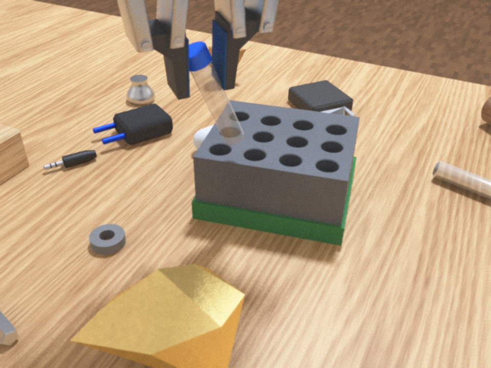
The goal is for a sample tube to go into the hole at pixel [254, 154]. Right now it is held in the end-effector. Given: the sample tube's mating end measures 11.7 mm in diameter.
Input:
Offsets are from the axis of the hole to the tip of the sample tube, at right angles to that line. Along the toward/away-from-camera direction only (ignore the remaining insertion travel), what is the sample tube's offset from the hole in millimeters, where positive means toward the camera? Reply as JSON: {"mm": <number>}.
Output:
{"mm": 6}
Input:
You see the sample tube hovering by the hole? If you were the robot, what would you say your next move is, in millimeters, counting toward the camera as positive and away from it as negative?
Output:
-6 mm
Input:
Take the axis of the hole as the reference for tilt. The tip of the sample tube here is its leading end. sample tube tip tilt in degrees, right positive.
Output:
20
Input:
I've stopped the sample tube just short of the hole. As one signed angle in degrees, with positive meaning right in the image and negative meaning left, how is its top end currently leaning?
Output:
-20°
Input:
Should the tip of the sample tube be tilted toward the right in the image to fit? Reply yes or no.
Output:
no
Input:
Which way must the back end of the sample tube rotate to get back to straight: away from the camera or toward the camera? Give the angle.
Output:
Away from the camera, 9°
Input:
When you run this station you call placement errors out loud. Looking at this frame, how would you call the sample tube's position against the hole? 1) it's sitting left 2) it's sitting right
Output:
1
